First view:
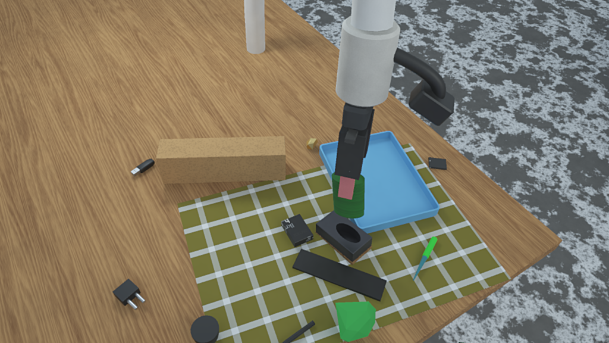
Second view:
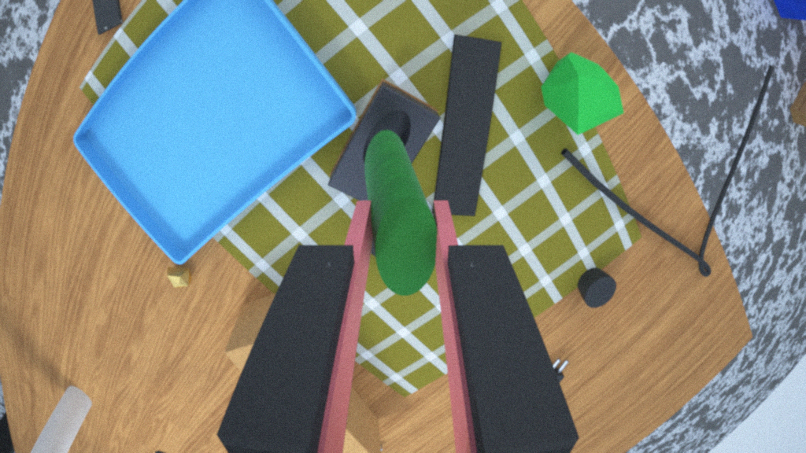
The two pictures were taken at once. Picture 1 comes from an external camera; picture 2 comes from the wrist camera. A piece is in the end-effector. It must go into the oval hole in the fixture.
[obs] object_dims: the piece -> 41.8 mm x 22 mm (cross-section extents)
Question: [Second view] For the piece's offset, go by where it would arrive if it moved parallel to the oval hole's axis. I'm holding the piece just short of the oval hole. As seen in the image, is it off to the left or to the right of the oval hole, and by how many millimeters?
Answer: To the left, 1.0 mm
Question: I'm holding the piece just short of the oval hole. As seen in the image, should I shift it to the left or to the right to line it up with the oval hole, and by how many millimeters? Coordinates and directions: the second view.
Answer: To the right, 1.0 mm
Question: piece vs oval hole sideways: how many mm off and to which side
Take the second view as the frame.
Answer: 1.0 mm, left
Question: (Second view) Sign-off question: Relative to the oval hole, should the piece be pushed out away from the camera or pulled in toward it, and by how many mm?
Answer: In toward the camera, 1.4 mm
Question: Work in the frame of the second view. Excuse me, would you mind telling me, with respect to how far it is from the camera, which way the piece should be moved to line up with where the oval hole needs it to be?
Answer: Nearer the camera
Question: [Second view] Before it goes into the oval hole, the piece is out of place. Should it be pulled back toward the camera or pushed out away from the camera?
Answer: Pulled back
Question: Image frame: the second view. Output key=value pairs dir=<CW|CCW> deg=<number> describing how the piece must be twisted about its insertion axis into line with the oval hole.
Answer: dir=CW deg=30
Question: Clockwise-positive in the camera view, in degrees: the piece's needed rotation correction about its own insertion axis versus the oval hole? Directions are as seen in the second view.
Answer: 30°
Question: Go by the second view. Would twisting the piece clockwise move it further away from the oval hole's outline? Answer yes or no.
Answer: No
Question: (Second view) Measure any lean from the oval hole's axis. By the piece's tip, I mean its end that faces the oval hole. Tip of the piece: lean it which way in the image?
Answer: Right
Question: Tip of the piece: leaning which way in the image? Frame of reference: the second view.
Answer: Left
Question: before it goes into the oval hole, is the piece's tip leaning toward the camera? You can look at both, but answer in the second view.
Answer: yes
